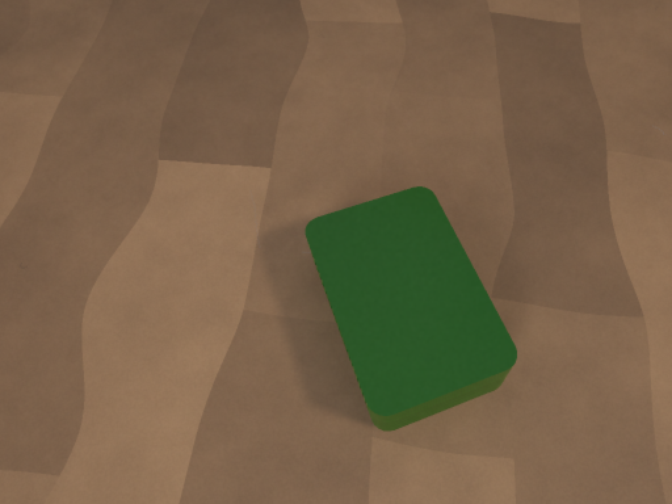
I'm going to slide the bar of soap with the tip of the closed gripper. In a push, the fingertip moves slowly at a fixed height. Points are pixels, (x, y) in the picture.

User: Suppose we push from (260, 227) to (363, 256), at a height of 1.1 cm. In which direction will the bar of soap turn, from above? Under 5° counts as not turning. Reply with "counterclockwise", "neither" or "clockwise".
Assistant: clockwise
